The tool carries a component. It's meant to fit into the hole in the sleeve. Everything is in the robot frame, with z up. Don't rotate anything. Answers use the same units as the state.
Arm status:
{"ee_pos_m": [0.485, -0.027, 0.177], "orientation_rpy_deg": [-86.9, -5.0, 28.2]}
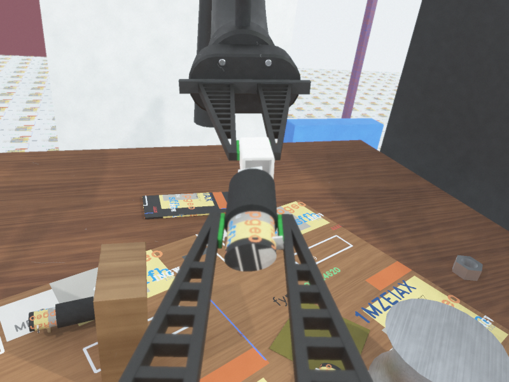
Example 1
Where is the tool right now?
[0.485, -0.027, 0.177]
